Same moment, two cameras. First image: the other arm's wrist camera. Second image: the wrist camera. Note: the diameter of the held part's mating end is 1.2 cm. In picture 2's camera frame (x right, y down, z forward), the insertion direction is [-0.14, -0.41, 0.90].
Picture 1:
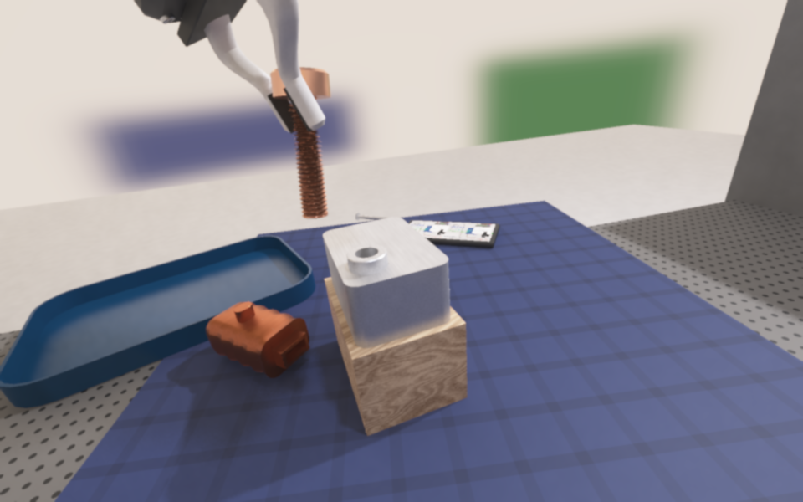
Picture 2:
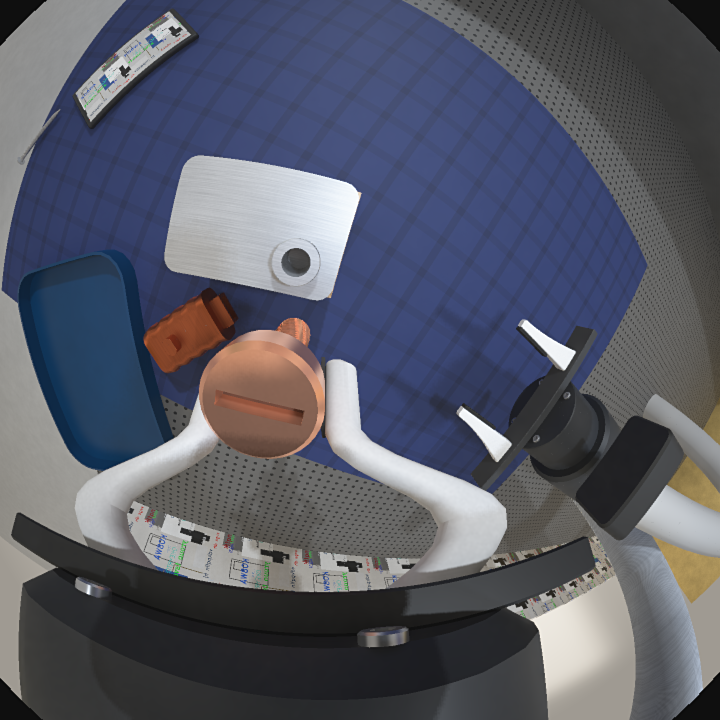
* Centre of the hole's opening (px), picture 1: [366, 252]
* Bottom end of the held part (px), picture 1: [315, 215]
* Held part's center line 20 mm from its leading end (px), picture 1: [310, 171]
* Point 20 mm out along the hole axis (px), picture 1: [361, 216]
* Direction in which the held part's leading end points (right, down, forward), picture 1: [0.02, 0.94, 0.33]
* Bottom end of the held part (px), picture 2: [293, 333]
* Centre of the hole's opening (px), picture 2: [295, 262]
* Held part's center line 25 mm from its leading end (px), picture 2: [284, 352]
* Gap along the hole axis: 26.5 mm
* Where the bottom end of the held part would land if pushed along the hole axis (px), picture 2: [297, 314]
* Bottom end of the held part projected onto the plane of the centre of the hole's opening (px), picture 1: [326, 267]

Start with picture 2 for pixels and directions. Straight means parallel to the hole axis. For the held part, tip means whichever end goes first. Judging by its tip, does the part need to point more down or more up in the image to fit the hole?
up

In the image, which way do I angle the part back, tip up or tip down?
Tip up

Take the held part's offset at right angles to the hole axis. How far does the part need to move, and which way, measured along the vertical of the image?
22.8 mm toward the top

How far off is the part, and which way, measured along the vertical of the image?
22.8 mm toward the bottom

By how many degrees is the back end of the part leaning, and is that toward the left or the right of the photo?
2.3°, toward the left.

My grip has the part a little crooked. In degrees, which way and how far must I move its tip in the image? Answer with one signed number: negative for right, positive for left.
2.3°

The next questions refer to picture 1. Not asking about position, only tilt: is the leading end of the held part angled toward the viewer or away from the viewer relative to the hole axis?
Toward
